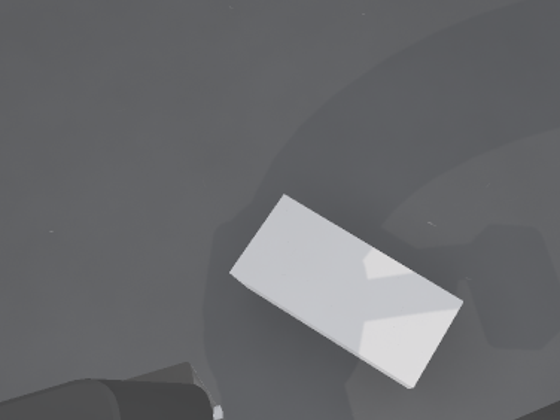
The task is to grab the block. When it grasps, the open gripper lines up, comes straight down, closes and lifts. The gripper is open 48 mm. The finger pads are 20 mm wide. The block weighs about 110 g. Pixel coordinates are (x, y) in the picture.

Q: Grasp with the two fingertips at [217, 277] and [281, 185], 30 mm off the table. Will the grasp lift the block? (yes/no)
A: yes
